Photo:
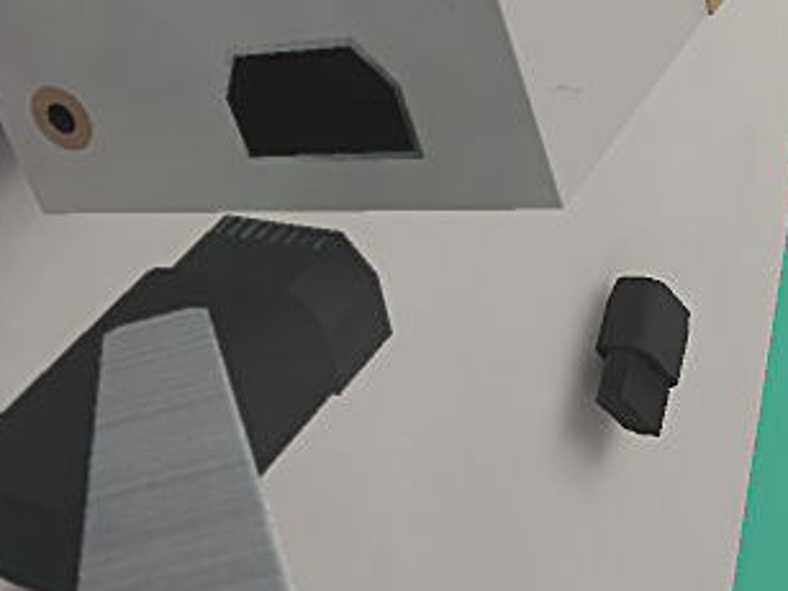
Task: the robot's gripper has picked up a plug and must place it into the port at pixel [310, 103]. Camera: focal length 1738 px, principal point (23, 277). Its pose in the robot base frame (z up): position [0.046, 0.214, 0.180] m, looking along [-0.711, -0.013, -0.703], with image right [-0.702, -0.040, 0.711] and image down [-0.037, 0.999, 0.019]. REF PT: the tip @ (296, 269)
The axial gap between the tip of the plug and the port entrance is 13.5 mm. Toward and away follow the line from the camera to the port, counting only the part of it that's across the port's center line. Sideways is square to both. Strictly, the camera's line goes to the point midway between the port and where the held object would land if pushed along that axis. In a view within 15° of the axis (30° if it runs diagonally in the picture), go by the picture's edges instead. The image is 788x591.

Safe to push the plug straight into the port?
No. Twist the plug 7° anticlockwise, as seen from its back end. Move the plug 11.6 mm to the left and 7.8 mm nearer to the camera. Then slide it straight in.
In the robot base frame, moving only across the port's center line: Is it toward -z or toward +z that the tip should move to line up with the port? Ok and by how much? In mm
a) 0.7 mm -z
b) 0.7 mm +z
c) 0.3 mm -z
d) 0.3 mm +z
a
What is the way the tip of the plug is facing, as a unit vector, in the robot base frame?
[-0.80, -0.59, 0.05]
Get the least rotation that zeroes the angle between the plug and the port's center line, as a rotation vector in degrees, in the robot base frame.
[2, -2, 0]
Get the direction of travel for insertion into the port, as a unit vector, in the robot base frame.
[-0.80, -0.60, 0.00]
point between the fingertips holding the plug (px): (178, 389)
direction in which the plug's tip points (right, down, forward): [0.62, -0.56, 0.55]
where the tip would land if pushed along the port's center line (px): (352, 204)
